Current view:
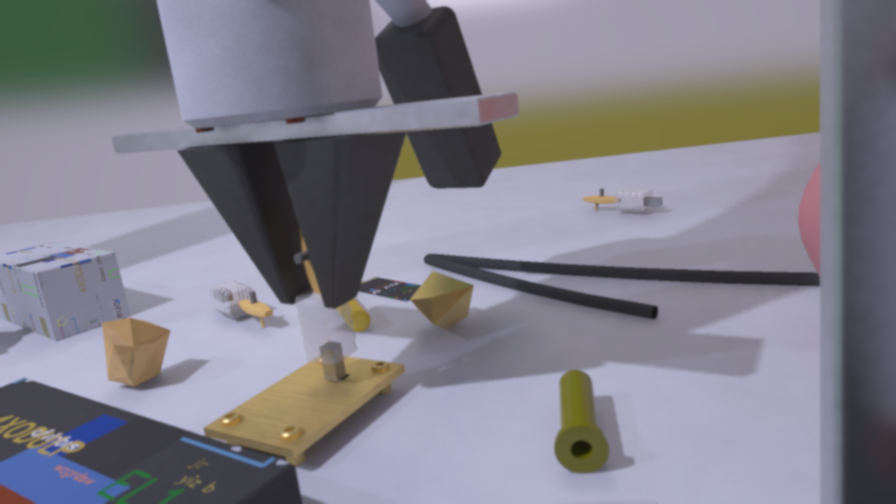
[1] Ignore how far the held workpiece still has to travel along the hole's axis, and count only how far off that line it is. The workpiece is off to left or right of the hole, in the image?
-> Left

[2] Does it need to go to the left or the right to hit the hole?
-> right
